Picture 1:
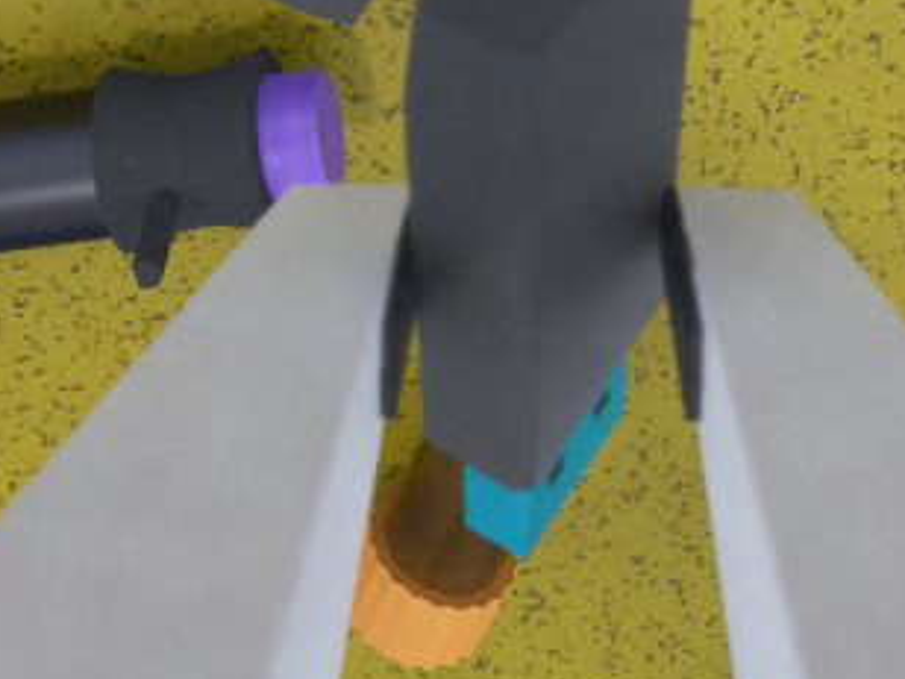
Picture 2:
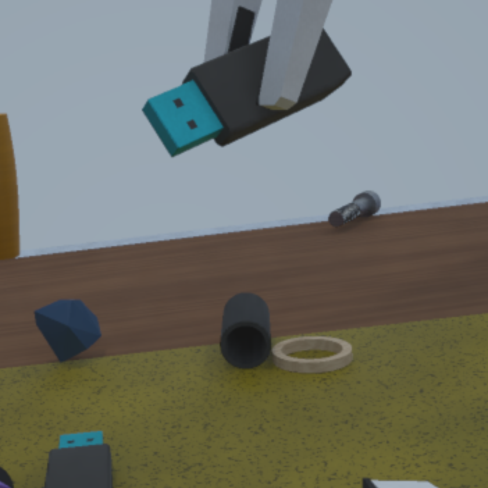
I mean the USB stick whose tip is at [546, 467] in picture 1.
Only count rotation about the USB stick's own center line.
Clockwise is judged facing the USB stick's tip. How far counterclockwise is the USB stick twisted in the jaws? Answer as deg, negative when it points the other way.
32
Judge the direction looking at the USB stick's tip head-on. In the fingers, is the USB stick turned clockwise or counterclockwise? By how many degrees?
32 degrees counterclockwise
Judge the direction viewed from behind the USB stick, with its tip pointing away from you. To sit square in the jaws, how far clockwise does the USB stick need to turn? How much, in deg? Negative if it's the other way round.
-32
